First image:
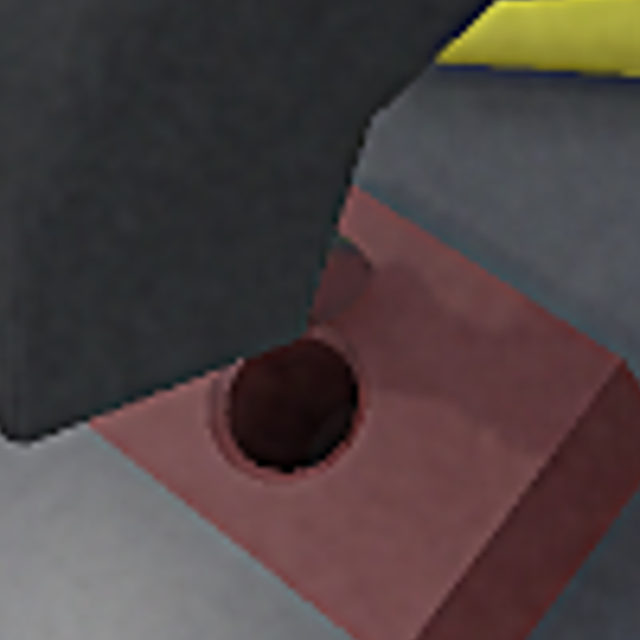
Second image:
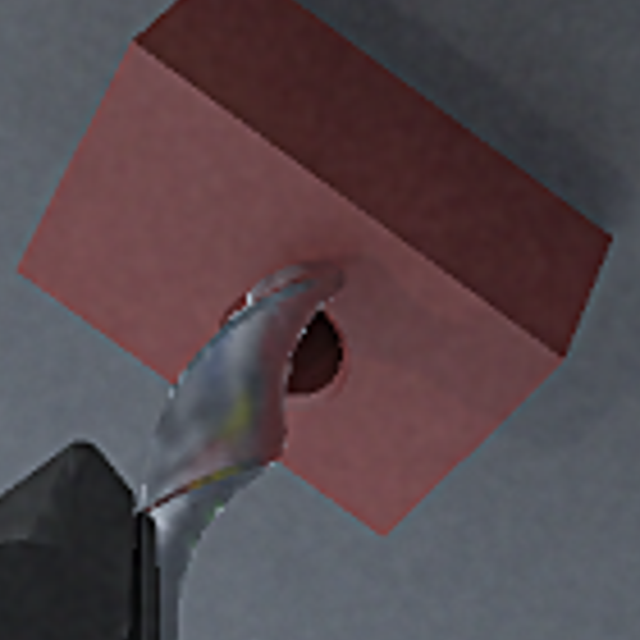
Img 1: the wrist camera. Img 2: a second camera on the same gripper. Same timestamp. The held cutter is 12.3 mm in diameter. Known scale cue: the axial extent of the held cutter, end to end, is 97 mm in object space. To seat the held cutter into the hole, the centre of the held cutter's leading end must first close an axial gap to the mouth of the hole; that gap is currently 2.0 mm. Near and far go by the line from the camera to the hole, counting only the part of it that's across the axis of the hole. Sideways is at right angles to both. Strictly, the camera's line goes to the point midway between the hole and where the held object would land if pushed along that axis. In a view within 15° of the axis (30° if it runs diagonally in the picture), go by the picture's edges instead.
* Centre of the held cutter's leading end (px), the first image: (313, 296)
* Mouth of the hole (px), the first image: (286, 399)
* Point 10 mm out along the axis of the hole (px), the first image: (246, 369)
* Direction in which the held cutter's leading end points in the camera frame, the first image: [0.39, 0.18, 0.90]
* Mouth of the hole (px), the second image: (282, 352)
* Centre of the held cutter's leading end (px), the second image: (295, 289)
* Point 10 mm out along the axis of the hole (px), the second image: (250, 400)
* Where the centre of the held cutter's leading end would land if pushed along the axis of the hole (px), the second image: (301, 280)
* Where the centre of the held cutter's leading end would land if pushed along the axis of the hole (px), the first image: (320, 303)
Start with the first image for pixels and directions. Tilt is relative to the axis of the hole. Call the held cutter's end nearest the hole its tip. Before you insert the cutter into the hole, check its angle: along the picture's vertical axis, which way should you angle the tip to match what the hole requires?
Down
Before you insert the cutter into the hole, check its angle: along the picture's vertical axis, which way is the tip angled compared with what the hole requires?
Up
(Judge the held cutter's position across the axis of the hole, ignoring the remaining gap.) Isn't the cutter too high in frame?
Yes
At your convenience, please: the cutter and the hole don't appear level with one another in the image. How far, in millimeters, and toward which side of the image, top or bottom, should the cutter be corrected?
Toward the bottom, 8.8 mm
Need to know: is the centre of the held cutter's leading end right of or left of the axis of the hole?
Right
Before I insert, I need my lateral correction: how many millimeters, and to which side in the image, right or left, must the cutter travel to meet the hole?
3.6 mm, left
